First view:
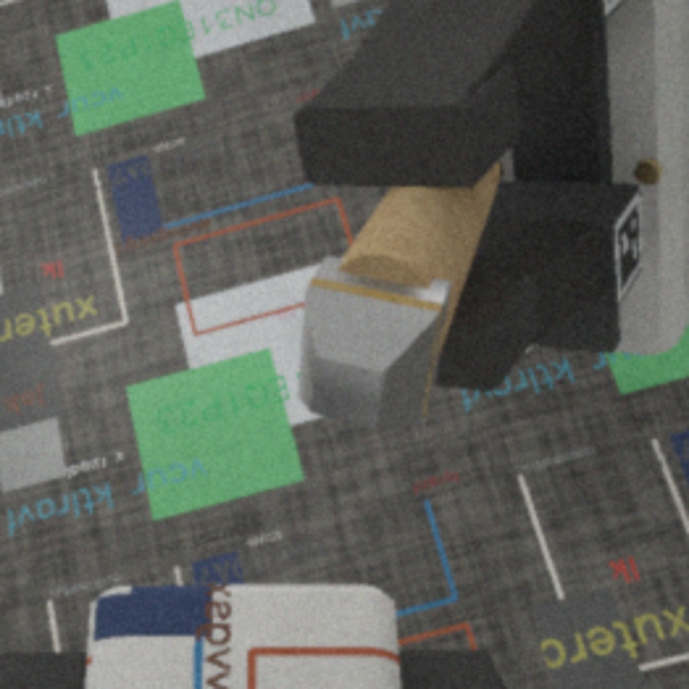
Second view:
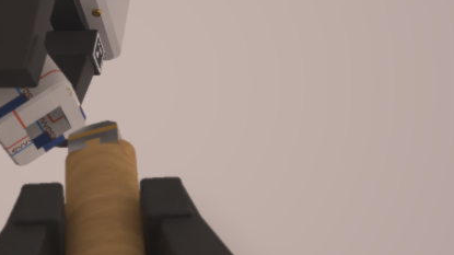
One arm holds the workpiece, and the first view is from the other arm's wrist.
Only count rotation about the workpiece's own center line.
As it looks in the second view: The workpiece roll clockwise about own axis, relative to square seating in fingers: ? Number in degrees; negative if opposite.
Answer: -15
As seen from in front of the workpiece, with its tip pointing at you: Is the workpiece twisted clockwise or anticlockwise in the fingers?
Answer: Clockwise
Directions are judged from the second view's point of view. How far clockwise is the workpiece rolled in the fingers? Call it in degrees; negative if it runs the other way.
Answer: -15
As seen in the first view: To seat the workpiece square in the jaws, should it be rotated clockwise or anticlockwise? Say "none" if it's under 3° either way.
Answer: Anticlockwise
